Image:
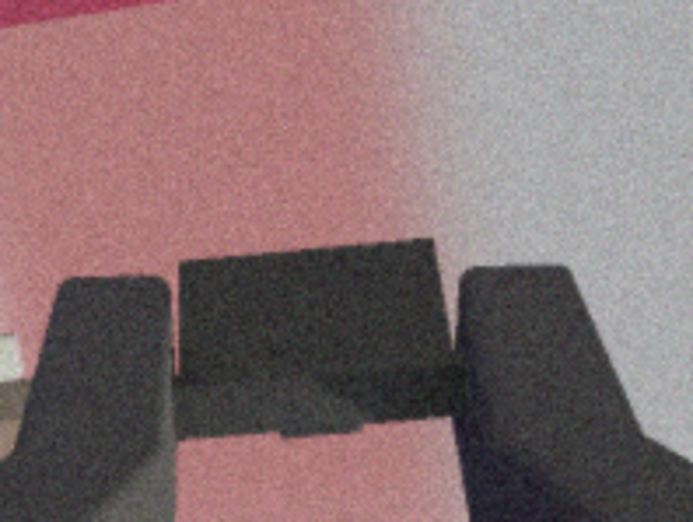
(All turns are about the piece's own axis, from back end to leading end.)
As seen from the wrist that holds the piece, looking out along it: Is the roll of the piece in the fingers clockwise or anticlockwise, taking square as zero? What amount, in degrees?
Anticlockwise, 4 deg

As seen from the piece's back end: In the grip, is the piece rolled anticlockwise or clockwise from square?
Anticlockwise
